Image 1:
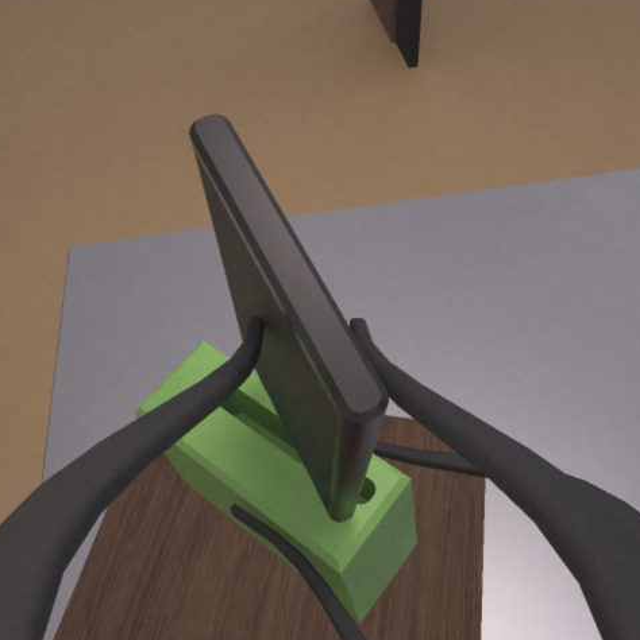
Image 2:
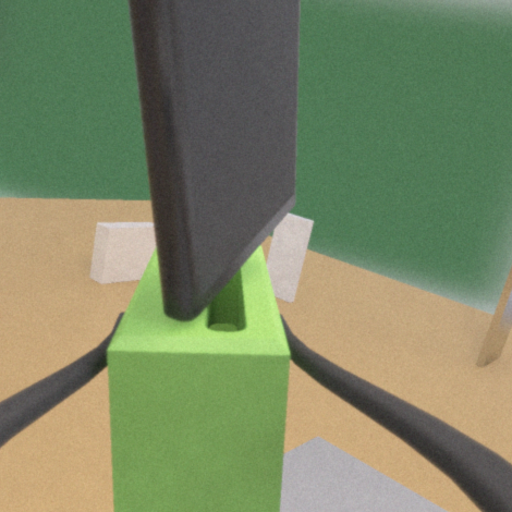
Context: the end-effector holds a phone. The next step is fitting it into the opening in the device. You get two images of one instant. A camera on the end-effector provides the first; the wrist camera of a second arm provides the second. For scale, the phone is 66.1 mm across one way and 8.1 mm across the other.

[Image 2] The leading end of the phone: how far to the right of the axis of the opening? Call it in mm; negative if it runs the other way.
3.3

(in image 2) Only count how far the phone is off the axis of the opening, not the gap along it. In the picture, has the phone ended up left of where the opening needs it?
No

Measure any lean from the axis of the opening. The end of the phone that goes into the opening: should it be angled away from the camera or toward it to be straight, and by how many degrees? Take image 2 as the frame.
Toward the camera, 13°

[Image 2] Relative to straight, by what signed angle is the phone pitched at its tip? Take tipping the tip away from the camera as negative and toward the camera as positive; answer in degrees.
-13°

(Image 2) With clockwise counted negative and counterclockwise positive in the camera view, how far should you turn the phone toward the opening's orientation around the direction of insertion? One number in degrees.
+25°

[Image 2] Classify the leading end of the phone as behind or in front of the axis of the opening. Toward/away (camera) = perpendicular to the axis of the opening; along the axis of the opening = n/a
in front

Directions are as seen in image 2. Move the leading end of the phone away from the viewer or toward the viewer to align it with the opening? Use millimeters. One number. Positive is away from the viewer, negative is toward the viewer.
2.5

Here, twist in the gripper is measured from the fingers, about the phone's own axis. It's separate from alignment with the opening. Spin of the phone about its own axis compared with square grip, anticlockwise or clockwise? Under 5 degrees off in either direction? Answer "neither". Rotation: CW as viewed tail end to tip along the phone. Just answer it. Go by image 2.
anticlockwise

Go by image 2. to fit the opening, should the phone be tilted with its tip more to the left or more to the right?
left

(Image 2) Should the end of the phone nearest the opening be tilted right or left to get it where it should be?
left
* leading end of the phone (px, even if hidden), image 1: (296,423)
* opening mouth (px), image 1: (288,439)
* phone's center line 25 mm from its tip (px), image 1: (294,400)
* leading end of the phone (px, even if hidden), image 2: (239,253)
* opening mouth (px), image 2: (225,283)
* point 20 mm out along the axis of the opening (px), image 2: (227,205)
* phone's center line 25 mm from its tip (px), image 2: (236,154)
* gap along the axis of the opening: 8.6 mm
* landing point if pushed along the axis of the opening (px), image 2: (238,287)
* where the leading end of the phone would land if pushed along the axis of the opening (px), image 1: (300,435)

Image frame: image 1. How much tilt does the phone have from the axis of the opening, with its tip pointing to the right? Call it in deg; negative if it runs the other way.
-4

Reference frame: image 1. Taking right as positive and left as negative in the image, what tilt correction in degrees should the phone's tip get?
4°
